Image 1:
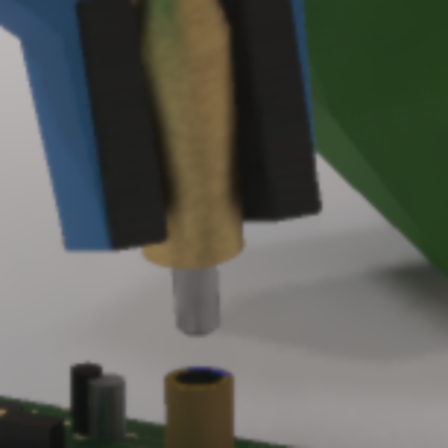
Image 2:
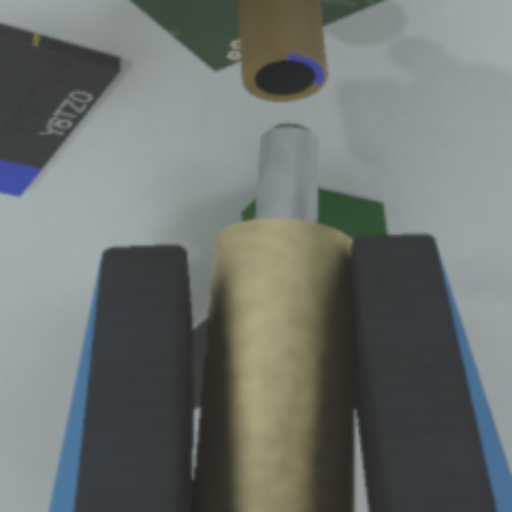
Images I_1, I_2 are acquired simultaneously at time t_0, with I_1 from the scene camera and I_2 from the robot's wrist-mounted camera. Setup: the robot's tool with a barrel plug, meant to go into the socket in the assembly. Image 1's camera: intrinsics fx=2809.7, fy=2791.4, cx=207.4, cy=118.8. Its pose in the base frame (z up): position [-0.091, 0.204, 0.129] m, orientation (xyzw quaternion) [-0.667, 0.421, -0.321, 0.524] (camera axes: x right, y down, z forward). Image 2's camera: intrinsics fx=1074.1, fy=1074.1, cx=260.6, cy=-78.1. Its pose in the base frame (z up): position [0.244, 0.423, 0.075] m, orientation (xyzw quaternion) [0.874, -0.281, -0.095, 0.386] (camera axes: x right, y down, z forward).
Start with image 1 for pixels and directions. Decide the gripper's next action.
Tilt the barrel plug's rear end 3 degrees right and 8 degrees away from the camera, pivoting on its tip. Then slide it straight in.
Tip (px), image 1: (198,329)
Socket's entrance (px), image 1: (198,377)
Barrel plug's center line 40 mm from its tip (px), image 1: (176,21)
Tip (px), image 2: (290,132)
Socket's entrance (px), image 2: (285,77)
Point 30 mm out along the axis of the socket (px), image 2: (310,394)
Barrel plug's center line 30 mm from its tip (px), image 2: (274,489)
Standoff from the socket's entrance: 6 mm
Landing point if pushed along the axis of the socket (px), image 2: (285,77)
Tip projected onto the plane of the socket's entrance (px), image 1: (199,377)
